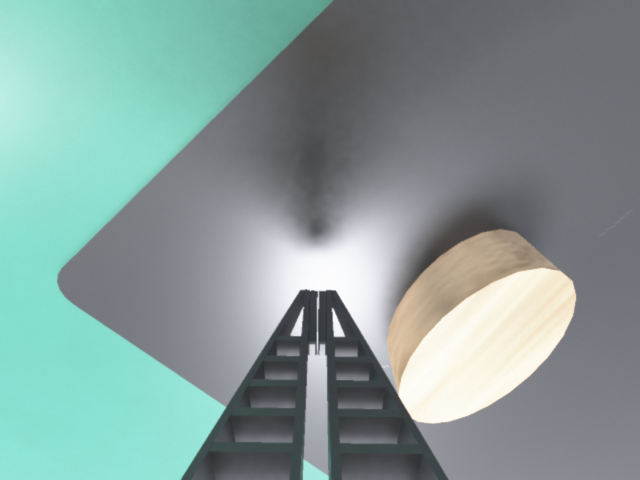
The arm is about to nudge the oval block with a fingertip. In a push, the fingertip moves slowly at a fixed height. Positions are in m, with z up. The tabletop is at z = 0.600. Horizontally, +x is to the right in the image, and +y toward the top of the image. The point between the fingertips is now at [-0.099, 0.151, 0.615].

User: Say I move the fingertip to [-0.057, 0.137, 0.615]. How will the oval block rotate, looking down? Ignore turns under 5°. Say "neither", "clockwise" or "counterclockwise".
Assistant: neither

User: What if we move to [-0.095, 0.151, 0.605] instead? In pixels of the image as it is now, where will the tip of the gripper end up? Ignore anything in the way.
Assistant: [332, 277]

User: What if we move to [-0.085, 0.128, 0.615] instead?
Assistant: [360, 350]
